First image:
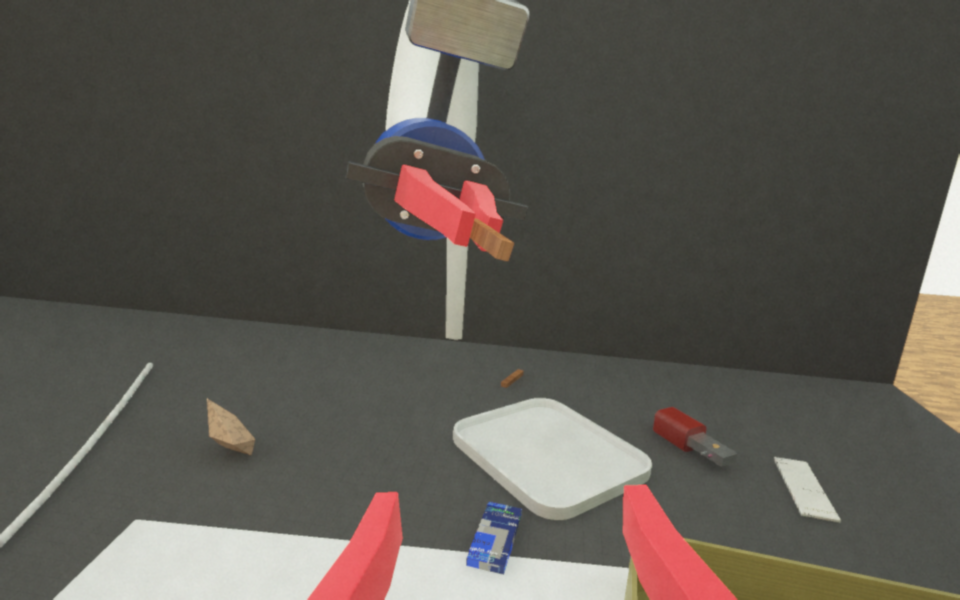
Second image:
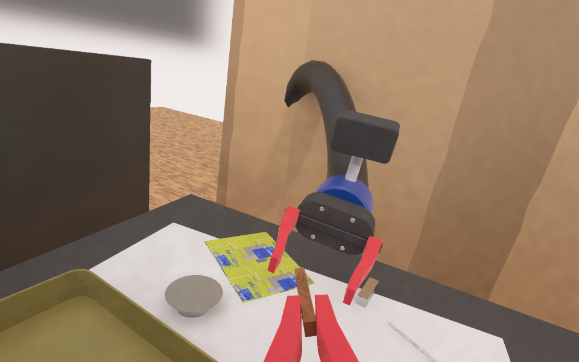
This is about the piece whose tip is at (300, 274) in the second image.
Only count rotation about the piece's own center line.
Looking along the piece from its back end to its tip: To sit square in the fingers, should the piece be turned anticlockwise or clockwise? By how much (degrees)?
Clockwise, 3°

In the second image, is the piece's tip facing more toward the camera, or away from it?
Away
